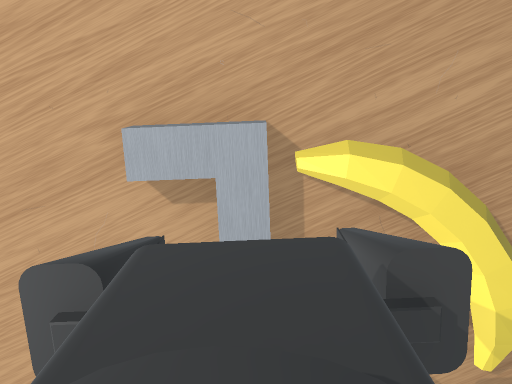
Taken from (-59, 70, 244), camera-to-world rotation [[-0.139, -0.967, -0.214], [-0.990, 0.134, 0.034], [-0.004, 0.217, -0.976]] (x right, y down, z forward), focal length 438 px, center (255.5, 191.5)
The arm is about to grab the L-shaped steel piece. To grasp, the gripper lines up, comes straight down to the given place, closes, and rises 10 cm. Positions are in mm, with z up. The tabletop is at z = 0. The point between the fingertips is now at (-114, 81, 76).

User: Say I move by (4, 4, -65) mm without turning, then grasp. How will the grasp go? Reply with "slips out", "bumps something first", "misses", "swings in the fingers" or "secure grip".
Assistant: secure grip

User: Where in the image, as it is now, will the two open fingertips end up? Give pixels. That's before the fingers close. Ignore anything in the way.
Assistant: (180, 197) and (306, 191)

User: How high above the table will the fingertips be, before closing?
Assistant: 11 mm

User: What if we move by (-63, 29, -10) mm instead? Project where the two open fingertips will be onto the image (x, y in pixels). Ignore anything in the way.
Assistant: (132, 371) and (282, 365)
